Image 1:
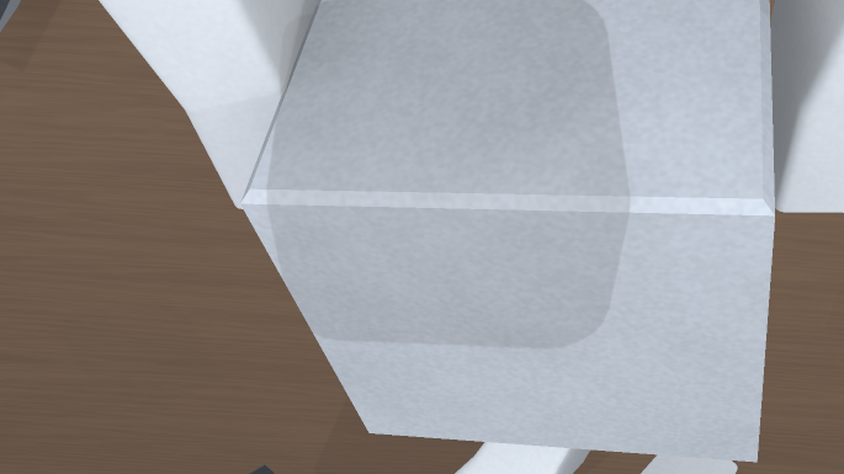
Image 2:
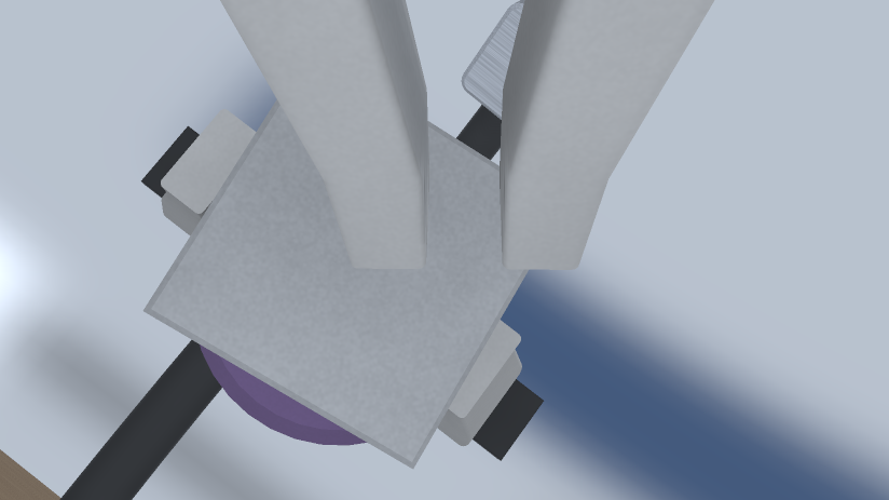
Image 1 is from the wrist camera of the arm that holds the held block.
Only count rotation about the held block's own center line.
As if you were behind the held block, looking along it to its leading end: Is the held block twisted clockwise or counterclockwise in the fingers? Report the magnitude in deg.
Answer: clockwise, 7 degrees

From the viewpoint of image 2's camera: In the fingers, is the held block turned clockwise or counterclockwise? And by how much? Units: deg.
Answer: counterclockwise, 7 degrees

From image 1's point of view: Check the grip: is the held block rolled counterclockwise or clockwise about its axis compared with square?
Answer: clockwise

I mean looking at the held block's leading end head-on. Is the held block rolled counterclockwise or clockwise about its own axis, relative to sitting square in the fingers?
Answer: counterclockwise
